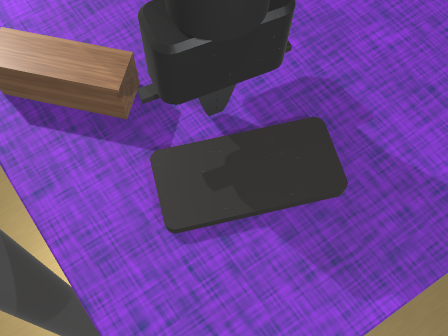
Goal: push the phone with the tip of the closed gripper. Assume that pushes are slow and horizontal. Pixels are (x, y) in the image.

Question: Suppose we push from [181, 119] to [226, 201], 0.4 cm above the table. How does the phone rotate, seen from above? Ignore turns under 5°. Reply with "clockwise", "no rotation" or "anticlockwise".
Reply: anticlockwise
